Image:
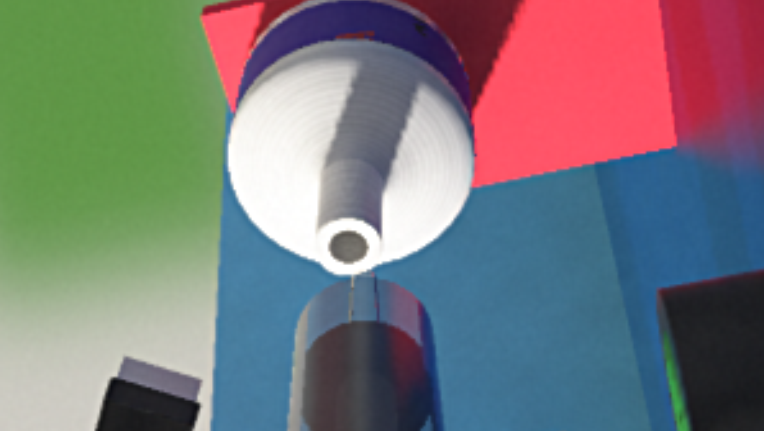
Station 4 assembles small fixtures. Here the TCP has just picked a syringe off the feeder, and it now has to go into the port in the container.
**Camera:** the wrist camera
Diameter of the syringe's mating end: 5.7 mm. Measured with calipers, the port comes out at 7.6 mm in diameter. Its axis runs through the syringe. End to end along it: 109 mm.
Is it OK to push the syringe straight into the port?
No. Tilt the syringe's back end 9° to the far side, pivoting on its tip. Move the syringe 3.1 mm left and 0.7 mm to the near side. Then guide it straight in.
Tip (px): [363, 279]
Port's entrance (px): [348, 247]
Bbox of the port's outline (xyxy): [328, 230, 368, 264]
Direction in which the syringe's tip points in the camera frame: [-0.02, -0.47, 0.88]
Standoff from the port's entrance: 9.6 mm
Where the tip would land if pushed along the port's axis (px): [364, 250]
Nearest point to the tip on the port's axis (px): [347, 276]
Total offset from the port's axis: 3.1 mm
